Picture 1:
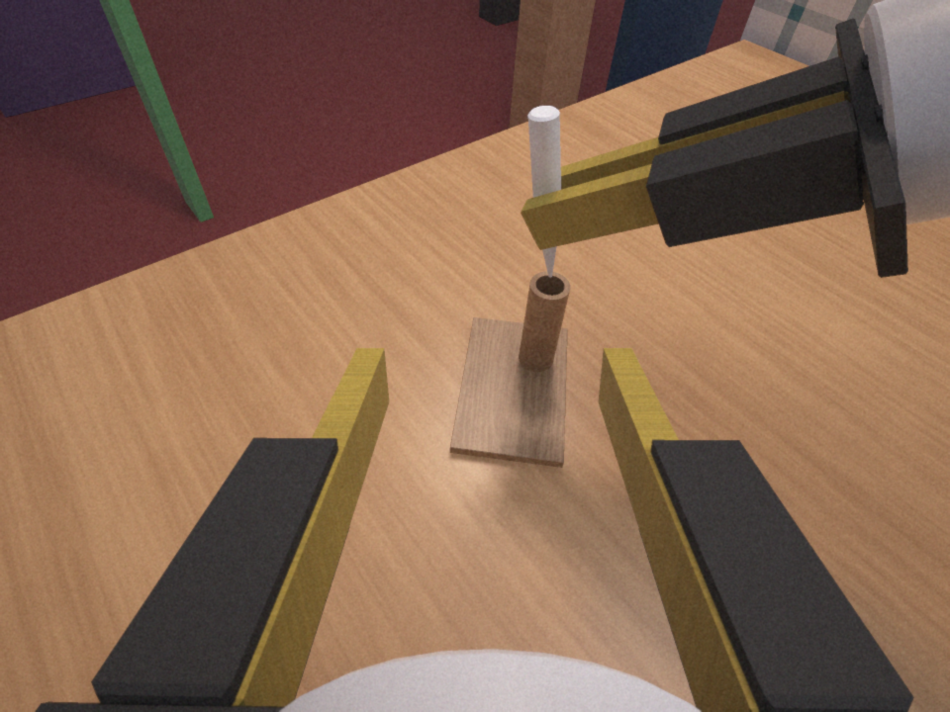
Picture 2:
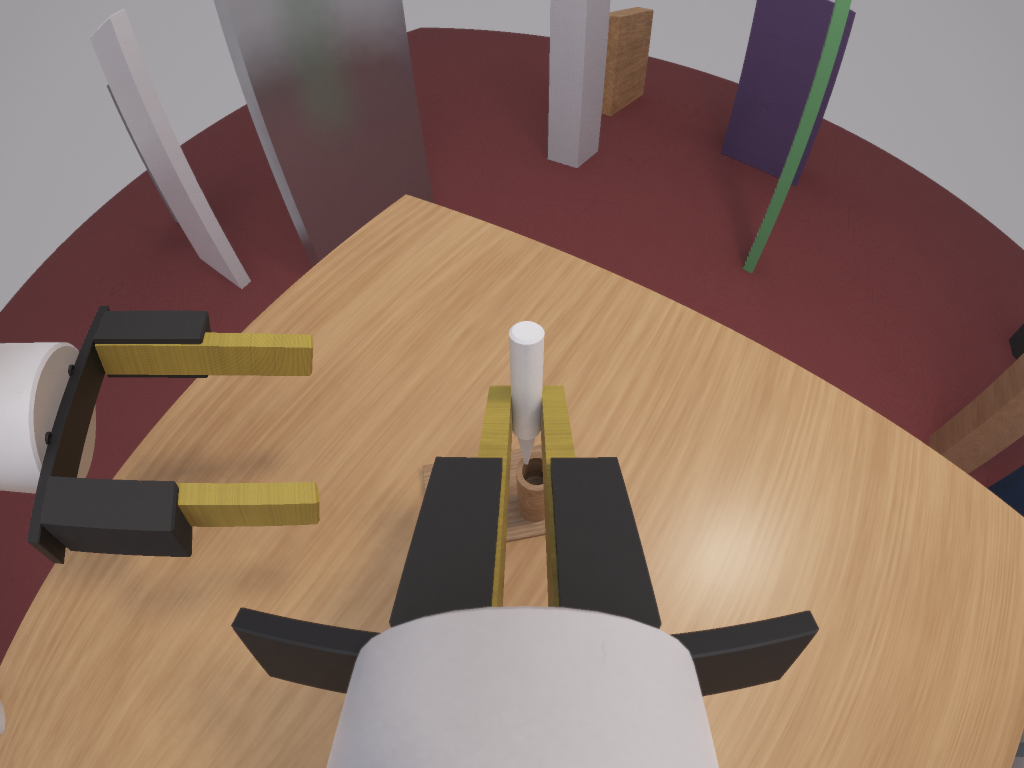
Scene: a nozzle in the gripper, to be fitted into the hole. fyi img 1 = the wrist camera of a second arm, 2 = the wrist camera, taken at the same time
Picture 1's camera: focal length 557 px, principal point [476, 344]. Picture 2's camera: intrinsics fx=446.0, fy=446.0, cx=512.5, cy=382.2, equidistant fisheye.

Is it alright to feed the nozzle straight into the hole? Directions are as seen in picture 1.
No. Tilt the nozzle's upper end 10° right, pivoting on its tip. Shift the nozzle 4.7 mm away from the camera. Then push it straight in.
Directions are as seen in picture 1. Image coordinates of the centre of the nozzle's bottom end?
[550, 276]
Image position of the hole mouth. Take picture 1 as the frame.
[550, 285]
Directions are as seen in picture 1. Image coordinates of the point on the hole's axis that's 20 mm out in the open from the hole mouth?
[556, 252]
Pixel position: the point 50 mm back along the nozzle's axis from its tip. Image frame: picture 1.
[546, 176]
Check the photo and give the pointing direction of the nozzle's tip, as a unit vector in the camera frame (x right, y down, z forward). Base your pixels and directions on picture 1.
[0.13, 0.68, 0.72]
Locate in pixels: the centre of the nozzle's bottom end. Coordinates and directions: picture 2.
[526, 462]
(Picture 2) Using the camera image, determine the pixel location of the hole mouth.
[536, 471]
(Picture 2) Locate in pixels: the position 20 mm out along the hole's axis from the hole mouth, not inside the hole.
[537, 453]
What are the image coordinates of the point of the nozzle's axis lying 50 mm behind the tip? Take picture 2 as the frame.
[526, 385]
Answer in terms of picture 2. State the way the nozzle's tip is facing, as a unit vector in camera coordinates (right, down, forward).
[0.02, 0.68, 0.73]
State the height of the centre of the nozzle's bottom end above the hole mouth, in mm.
9.9 mm
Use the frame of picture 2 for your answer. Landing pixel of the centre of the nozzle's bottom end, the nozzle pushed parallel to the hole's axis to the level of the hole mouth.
[526, 471]
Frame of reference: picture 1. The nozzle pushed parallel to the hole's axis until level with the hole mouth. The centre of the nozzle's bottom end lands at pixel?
[547, 291]
